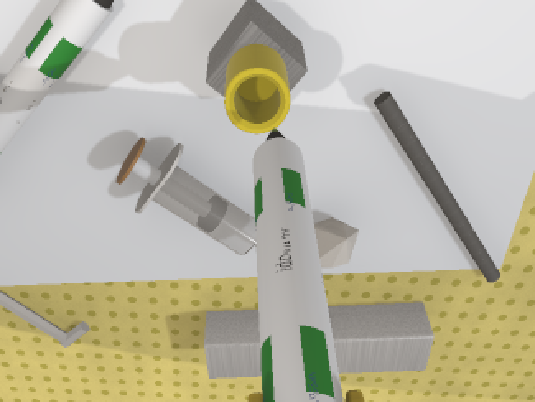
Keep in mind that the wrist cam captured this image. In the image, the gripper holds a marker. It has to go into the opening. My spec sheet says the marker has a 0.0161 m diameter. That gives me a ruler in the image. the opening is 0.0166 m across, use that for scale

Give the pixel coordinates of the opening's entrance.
(257, 102)
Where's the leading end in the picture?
(274, 130)
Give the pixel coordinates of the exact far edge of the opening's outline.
(259, 125)
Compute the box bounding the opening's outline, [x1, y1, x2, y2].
[233, 78, 280, 125]
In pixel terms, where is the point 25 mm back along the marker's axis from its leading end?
(278, 166)
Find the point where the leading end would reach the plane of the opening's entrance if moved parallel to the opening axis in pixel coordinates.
(273, 115)
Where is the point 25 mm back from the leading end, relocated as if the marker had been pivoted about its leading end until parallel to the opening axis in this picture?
(277, 166)
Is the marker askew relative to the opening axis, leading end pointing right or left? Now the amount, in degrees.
0°
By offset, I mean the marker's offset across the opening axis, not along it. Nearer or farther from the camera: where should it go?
nearer
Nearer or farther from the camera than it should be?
farther
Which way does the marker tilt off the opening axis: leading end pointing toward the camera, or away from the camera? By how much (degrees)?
0°
